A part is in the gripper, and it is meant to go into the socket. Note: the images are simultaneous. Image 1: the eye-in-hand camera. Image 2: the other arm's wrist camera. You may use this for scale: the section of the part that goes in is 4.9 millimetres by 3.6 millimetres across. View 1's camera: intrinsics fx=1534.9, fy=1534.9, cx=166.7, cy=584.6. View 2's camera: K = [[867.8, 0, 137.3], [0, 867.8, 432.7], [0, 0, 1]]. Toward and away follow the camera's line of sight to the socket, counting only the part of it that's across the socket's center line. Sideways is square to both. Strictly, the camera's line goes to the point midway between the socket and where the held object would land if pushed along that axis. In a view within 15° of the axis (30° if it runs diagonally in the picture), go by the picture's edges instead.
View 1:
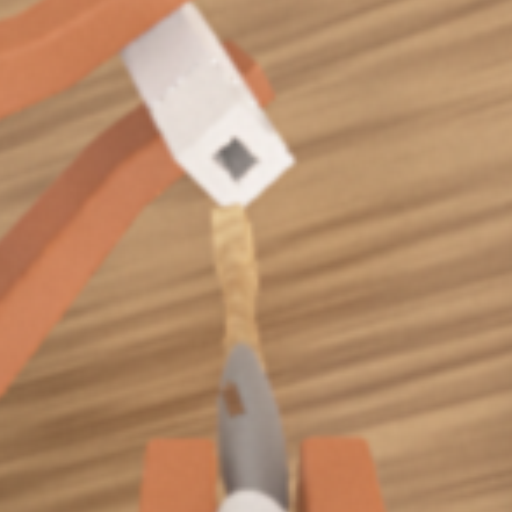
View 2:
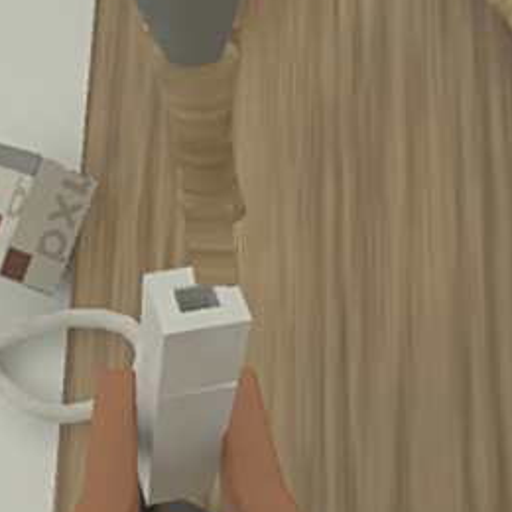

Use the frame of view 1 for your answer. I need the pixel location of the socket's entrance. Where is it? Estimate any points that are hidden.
[235, 160]
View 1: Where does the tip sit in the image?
[231, 220]
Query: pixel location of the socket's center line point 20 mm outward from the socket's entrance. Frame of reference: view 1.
[285, 244]
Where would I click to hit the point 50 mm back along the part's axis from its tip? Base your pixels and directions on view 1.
[253, 455]
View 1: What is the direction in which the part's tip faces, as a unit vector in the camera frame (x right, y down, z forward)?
[-0.01, -0.63, 0.78]
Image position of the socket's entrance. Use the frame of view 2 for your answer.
[197, 296]
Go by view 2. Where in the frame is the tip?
[218, 275]
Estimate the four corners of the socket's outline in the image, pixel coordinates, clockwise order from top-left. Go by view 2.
[173, 288], [212, 282], [221, 304], [181, 311]
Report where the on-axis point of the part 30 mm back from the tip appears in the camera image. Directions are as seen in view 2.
[196, 82]
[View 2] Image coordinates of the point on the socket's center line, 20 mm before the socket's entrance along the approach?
[214, 171]
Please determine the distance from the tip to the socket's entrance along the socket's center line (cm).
0.82 cm
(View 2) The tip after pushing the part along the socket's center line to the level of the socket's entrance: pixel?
[211, 321]
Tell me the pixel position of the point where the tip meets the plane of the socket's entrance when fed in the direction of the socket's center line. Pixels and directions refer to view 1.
[213, 187]
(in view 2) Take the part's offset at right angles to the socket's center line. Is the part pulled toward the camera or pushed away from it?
pulled
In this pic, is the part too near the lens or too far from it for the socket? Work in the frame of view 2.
Too near
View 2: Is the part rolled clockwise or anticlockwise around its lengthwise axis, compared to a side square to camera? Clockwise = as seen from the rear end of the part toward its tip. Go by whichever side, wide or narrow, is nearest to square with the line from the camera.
Clockwise
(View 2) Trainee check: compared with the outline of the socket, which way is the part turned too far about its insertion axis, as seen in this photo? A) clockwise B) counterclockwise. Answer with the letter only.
A
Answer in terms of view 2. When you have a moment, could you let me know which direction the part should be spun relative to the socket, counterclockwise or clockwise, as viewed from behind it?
Counterclockwise
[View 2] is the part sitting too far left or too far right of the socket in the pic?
too far right
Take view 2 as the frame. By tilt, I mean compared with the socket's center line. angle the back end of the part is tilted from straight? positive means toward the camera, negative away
+12°
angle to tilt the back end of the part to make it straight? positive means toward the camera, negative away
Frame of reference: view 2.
-12°
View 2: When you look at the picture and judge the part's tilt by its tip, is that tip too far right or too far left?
The tip is too far right.
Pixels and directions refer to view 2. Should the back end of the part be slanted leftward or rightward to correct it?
It should be slanted rightward.
